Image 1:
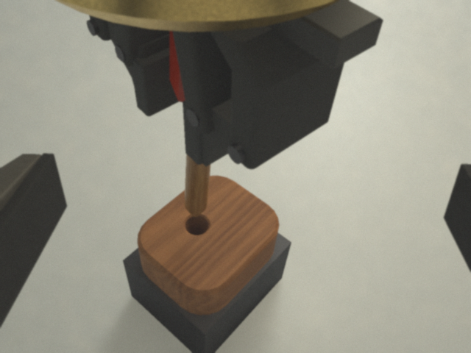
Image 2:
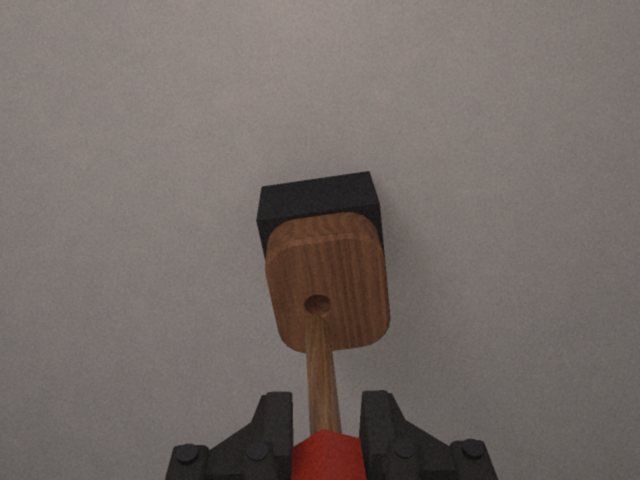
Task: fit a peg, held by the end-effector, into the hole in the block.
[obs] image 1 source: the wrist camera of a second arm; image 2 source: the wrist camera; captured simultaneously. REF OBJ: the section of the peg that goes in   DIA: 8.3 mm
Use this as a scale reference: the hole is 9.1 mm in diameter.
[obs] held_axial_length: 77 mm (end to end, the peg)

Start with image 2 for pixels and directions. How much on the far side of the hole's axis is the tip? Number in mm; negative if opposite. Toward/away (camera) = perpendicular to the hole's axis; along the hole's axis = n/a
0.1

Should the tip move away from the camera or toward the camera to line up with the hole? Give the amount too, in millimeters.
Toward, 0.1 mm

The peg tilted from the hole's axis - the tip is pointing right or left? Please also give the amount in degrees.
Left, 1°

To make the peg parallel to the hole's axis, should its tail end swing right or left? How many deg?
Left, 1°

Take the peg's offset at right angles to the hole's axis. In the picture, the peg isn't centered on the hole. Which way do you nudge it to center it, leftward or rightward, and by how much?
Rightward, 0.7 mm

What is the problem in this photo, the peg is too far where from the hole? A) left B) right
A

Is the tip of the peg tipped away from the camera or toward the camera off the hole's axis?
Away
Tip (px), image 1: [195, 212]
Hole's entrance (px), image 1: [196, 224]
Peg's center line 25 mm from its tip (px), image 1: [198, 167]
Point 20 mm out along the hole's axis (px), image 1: [196, 191]
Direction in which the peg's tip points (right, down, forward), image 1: [-0.09, 0.66, 0.74]
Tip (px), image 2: [316, 318]
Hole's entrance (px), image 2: [317, 306]
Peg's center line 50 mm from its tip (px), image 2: [325, 430]
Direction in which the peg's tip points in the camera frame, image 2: [-0.05, -0.44, 0.90]
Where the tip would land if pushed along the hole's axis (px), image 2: [315, 306]
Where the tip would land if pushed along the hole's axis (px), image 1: [195, 223]
